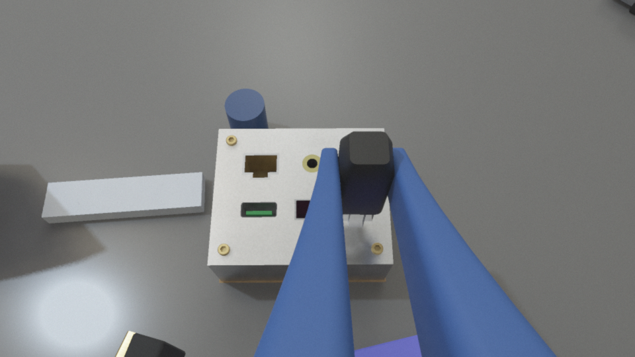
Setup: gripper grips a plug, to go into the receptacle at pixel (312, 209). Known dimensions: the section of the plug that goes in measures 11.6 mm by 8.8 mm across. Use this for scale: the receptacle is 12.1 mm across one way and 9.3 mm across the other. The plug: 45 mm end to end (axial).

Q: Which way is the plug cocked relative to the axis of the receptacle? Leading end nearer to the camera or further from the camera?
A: nearer
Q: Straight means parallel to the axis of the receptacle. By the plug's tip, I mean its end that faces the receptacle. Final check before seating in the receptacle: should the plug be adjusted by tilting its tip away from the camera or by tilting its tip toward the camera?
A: It should be adjusted by tilting its tip 2° away from the camera.
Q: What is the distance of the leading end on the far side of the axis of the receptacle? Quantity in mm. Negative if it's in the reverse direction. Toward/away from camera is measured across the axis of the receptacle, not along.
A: -4.2
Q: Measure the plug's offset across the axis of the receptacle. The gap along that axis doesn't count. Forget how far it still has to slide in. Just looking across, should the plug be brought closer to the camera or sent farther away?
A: farther away
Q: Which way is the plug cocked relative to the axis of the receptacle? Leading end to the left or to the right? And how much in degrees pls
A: 1° left
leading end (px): [354, 212]
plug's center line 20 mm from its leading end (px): [360, 188]
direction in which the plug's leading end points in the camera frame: [-0.02, 0.44, 0.90]
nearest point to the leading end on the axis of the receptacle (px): [311, 197]
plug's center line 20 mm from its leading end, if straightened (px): [359, 190]
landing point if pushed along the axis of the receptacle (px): [352, 223]
